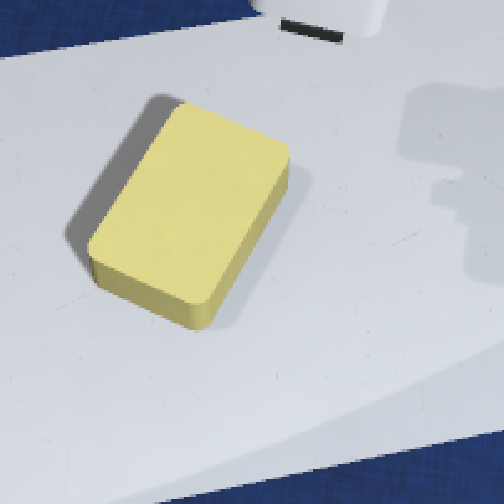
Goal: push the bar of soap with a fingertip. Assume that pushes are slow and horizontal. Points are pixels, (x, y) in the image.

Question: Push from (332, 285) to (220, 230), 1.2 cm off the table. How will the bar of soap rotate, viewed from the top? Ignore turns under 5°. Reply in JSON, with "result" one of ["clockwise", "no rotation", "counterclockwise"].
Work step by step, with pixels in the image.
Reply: In the image, it goes mostly left.
The center of mass is at (192, 214).
The push's line passes through the center of mass.
Pushing left, through the center of mass, slides it with almost no turn.
Answer: {"result": "no rotation"}
